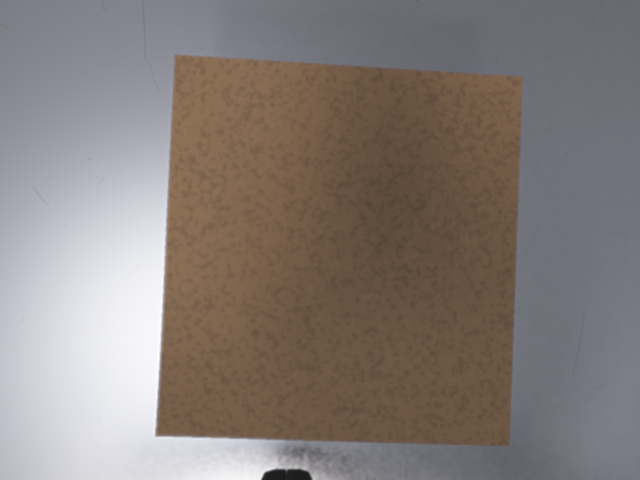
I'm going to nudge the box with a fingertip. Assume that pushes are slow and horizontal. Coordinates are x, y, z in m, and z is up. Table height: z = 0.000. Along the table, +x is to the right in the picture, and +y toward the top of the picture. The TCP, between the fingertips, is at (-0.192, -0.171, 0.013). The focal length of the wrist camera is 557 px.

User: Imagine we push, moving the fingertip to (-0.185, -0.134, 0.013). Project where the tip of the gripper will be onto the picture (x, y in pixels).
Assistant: (314, 330)

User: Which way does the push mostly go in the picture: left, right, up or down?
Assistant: up

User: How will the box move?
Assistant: It slides along with almost no turn.

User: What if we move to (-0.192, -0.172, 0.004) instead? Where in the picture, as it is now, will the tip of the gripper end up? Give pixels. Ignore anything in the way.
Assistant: (286, 468)
